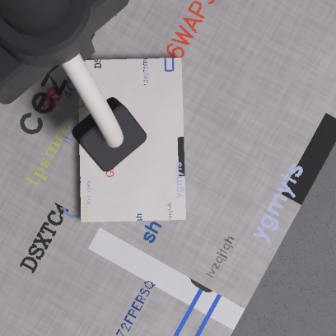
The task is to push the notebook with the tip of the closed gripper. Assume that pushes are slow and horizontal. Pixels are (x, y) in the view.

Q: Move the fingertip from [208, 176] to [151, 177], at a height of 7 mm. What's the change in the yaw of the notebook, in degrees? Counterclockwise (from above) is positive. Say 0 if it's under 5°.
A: -21
